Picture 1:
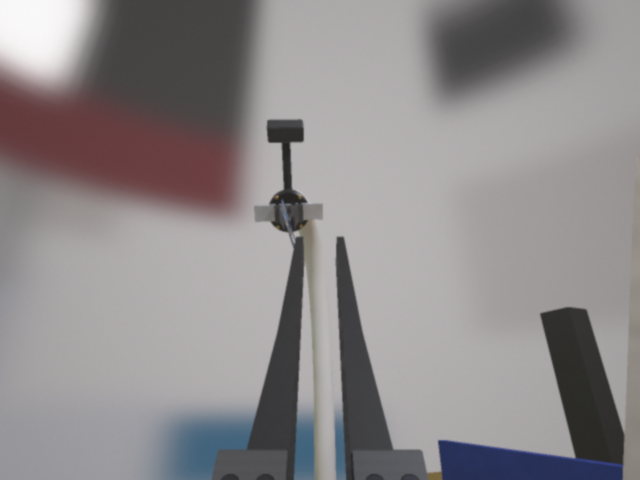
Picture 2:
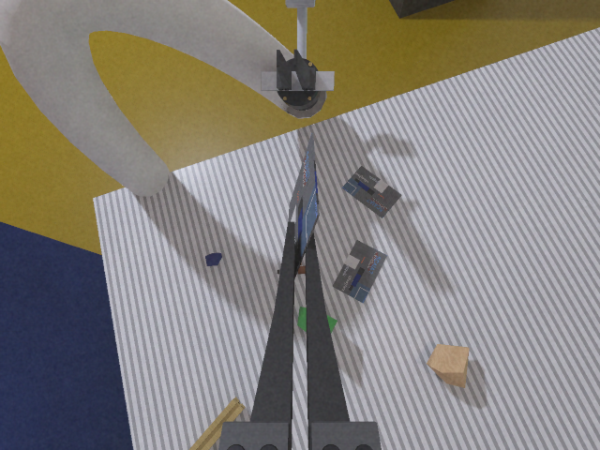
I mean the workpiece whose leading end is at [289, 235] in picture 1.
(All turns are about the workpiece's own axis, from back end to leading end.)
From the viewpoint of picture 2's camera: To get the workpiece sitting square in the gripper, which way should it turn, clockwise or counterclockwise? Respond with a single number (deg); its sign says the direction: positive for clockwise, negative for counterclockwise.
-16
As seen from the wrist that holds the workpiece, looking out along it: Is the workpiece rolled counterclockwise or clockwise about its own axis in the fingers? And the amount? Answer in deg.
clockwise, 16°
